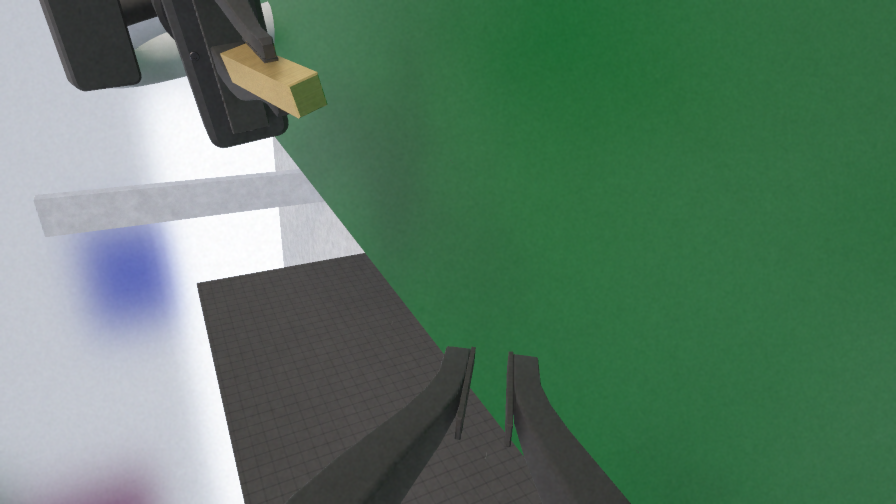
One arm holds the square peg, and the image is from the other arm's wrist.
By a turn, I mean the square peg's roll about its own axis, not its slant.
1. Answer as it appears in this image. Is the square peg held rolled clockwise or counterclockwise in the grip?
counterclockwise

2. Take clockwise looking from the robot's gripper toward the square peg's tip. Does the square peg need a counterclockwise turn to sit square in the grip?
yes

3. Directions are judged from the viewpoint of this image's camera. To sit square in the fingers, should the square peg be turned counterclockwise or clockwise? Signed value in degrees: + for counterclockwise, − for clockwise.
-8

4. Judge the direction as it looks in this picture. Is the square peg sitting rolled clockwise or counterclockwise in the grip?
counterclockwise
